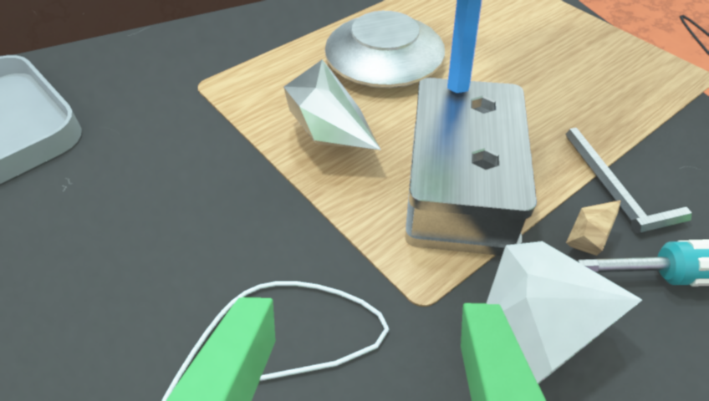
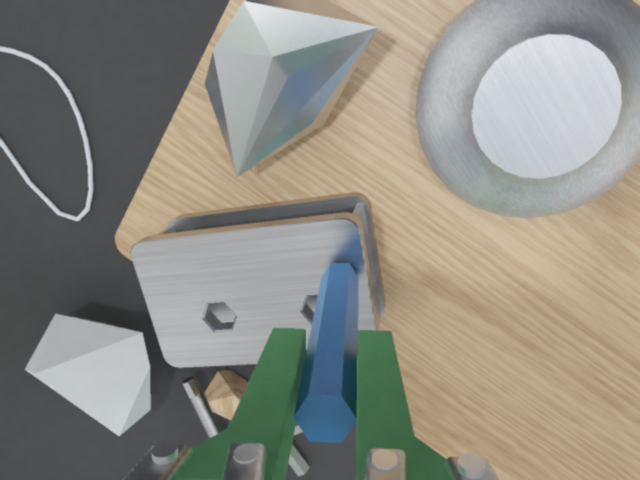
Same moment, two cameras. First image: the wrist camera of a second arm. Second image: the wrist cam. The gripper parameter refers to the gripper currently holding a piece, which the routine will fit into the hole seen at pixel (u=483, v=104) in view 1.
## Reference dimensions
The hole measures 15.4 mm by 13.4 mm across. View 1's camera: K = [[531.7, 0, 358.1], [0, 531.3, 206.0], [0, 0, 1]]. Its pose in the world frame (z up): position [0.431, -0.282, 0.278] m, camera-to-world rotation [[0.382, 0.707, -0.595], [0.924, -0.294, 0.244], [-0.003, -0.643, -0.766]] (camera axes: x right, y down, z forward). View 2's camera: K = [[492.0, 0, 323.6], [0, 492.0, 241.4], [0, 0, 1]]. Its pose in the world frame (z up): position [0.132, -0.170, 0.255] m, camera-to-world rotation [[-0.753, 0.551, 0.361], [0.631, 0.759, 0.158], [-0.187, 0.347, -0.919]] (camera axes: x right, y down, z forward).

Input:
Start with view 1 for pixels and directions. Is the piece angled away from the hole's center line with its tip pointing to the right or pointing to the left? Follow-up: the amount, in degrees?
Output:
Right, 3°
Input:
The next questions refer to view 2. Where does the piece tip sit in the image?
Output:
(339, 278)
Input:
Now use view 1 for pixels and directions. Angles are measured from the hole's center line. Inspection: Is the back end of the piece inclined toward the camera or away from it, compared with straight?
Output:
The back end is inclined 7° away from the camera.
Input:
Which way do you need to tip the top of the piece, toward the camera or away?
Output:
toward
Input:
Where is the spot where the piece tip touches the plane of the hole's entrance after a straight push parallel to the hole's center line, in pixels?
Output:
(458, 90)
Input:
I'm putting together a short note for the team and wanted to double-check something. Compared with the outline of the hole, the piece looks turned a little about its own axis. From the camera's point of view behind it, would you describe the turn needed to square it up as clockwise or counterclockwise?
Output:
Counterclockwise
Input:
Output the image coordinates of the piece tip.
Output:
(458, 86)
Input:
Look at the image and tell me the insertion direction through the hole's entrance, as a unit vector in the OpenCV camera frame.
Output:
[0.00, 0.64, 0.77]
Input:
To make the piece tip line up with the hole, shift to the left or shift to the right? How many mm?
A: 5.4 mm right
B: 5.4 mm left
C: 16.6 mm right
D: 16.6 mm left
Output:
C
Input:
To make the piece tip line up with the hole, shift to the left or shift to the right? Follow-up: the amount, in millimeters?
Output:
Right, 16.6 mm
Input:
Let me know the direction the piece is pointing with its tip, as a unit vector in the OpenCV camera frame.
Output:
[0.02, 0.74, 0.68]
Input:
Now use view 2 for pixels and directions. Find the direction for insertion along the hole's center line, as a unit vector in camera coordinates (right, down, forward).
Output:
[0.19, -0.35, 0.92]
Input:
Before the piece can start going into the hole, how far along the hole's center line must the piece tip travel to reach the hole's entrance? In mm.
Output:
2.7 mm
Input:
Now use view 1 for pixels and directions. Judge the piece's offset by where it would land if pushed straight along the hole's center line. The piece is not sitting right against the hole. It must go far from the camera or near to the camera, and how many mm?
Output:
Near to the camera, by 10.0 mm.
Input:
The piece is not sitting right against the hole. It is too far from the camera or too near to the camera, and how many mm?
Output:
Too far from the camera, by 10.0 mm.
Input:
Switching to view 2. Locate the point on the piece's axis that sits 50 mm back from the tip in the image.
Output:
(333, 338)
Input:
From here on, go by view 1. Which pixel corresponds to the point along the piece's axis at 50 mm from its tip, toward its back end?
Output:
(468, 6)
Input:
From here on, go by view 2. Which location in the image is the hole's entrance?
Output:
(319, 310)
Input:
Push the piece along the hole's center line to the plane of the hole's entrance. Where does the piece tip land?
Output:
(340, 275)
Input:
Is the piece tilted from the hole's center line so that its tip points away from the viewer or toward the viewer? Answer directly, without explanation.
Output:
Away
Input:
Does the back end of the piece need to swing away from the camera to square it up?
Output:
Yes
